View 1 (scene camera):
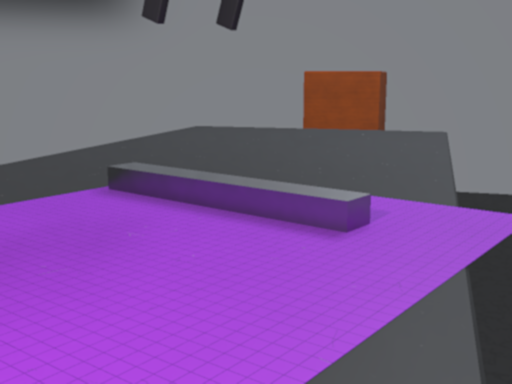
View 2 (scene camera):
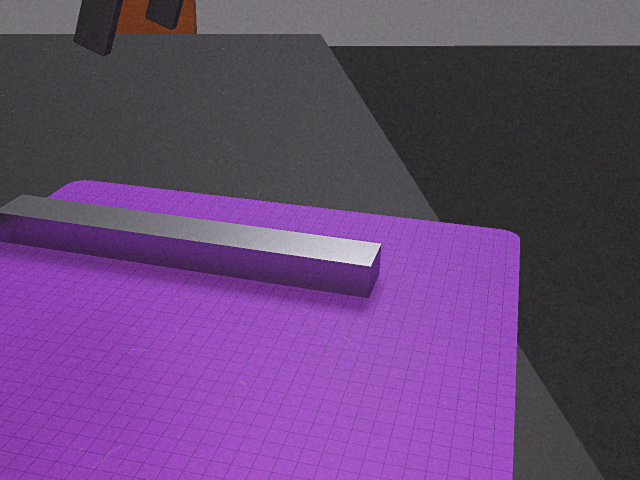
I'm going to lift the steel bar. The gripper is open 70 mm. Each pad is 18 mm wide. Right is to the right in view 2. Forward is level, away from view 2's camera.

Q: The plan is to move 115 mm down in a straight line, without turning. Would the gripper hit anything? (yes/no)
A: no
